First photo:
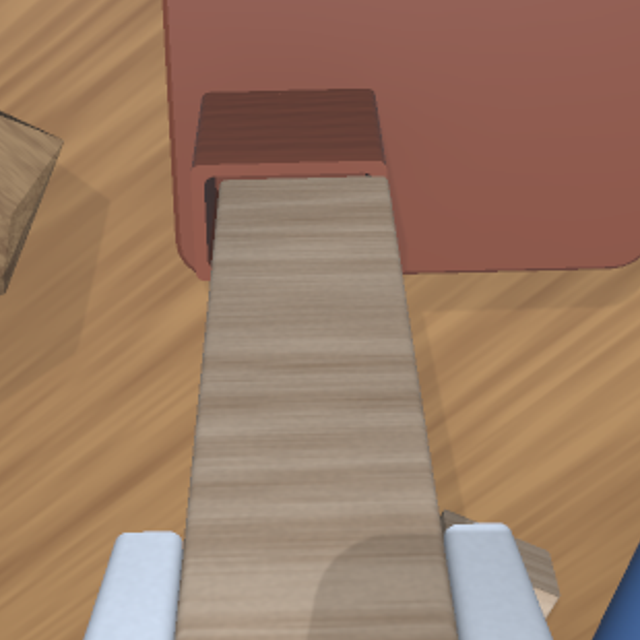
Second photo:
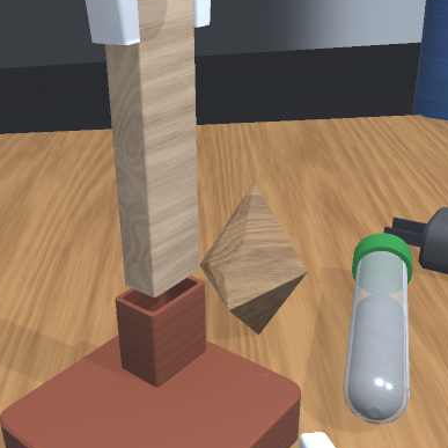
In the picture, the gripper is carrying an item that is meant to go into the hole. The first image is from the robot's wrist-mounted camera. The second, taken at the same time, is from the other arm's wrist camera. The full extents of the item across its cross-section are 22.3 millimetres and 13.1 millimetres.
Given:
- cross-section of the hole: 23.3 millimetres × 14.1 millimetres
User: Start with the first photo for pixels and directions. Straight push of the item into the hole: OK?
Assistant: No. Shift the item 2.0 mm left and 3.2 mm farther from the camera. Then push it straight in.
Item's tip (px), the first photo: [304, 223]
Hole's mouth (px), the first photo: [290, 221]
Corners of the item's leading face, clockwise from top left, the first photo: [219, 180], [388, 175], [389, 265], [223, 269]
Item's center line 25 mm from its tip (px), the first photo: [307, 315]
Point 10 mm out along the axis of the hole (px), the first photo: [290, 254]
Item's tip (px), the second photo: [162, 276]
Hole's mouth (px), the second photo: [160, 290]
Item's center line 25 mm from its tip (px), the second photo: [158, 205]
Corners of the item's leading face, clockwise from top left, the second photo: [124, 284], [169, 257], [200, 269], [154, 298]
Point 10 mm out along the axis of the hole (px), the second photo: [159, 264]
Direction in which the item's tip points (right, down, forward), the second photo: [0.08, 0.89, 0.44]
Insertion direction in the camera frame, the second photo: [0.08, 0.89, 0.44]
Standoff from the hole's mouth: 7.3 mm
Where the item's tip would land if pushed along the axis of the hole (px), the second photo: [163, 296]
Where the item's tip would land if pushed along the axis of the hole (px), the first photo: [304, 200]
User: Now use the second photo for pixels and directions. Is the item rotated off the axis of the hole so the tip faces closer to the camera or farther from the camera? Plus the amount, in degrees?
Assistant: 0°
